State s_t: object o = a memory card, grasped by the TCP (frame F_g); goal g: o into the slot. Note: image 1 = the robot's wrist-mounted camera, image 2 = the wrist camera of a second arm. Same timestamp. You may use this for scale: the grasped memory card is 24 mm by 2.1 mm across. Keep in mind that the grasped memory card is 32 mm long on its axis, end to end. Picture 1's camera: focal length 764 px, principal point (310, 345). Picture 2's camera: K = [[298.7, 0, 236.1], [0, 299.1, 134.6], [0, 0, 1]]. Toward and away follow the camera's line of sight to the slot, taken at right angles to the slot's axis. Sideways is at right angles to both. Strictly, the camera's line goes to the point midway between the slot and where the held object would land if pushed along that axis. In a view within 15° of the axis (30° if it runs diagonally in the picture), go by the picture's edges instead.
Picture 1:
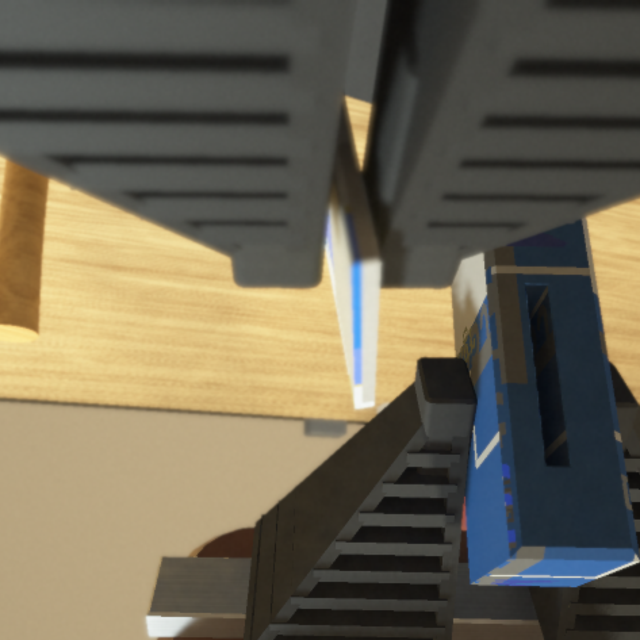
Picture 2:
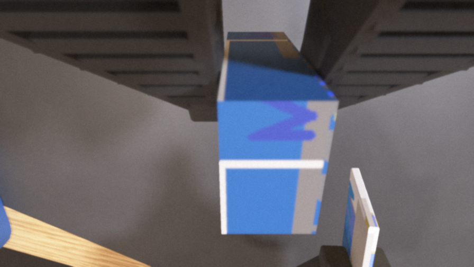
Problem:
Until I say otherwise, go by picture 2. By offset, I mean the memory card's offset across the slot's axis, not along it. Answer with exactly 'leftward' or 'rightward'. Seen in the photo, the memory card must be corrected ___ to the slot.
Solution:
leftward
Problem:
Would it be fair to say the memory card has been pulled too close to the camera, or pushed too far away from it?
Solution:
pushed
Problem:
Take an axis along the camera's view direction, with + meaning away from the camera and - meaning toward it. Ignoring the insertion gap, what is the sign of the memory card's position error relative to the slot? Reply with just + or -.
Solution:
+
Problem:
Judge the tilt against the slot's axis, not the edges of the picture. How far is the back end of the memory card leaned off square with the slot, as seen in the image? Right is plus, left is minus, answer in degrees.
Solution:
5°
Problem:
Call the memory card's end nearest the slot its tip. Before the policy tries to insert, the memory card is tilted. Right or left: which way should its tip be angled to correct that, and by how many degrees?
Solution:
Right, 5 degrees
